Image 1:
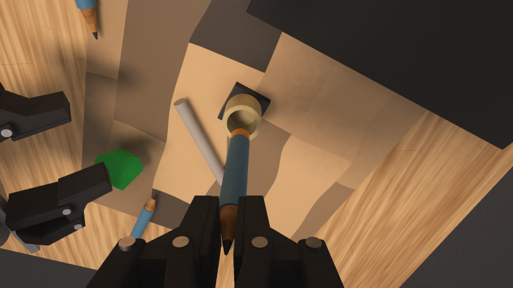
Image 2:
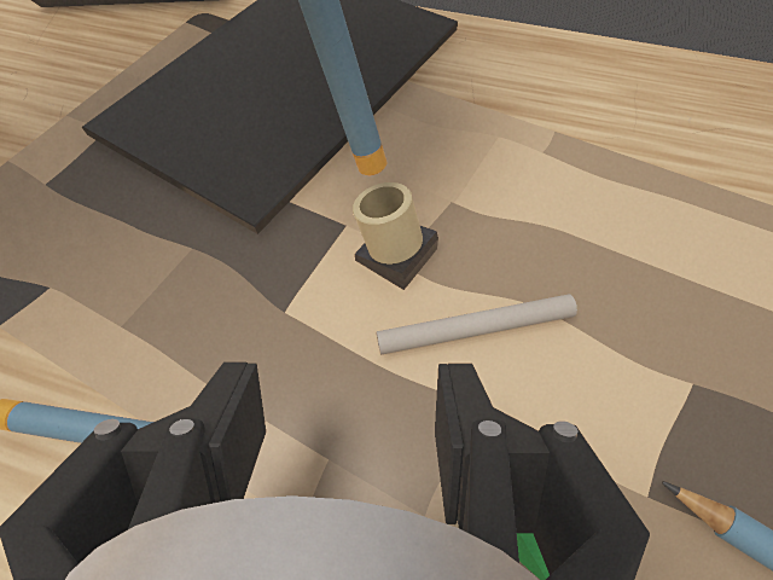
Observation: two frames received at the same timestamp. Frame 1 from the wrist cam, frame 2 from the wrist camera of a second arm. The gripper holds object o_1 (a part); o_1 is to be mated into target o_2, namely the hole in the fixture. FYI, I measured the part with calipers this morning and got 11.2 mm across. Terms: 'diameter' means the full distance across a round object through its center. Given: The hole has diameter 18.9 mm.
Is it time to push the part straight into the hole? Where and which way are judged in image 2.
Yes. It's lined up and straight, so push it straight in.
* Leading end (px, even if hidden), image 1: x=240, y=136
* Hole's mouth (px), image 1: x=241, y=124
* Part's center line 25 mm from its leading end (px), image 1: x=238, y=156
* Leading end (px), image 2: x=373, y=167
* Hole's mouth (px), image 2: x=381, y=201
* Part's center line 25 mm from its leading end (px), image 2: x=354, y=108
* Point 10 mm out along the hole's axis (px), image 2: x=375, y=182
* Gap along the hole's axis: 17.0 mm
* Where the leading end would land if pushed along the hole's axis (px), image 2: x=384, y=201
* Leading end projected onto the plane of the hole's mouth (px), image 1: x=241, y=125
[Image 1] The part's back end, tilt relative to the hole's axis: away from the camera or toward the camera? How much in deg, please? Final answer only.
0°
